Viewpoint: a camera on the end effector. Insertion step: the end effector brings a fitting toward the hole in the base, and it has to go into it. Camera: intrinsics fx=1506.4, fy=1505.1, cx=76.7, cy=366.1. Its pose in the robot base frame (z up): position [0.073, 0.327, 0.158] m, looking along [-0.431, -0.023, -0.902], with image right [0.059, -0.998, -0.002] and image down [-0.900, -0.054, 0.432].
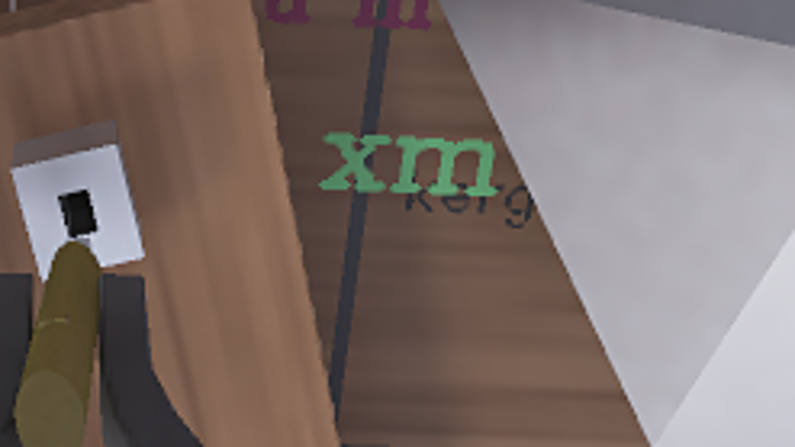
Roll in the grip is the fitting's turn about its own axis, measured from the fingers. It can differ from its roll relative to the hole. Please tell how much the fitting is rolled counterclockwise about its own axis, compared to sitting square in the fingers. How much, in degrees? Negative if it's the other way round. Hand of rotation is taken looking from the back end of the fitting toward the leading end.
+8
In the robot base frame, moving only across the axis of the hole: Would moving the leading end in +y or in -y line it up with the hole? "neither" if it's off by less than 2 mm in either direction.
neither
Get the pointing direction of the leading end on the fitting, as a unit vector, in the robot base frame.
[-0.11, -0.06, -0.99]
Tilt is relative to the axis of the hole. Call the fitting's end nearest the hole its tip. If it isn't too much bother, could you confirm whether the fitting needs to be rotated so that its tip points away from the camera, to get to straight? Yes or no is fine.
No
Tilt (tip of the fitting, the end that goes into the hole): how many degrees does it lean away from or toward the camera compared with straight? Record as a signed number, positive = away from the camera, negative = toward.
6°
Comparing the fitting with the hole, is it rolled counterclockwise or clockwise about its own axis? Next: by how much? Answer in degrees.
Clockwise, 6 degrees
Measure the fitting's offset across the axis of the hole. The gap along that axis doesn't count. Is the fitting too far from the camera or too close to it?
Too far from the camera, by 1 mm.
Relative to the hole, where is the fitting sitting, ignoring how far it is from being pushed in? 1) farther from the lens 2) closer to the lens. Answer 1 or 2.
1
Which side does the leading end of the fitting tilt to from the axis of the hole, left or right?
Right
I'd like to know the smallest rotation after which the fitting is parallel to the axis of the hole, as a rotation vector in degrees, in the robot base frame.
[3, -6, 0]
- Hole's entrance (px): [78, 213]
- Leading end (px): [80, 257]
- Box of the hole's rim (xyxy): [59, 190, 97, 237]
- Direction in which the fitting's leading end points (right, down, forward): [0.05, -0.33, 0.94]
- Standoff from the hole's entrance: 9 mm
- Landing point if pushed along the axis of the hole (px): [80, 225]
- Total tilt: 7 degrees
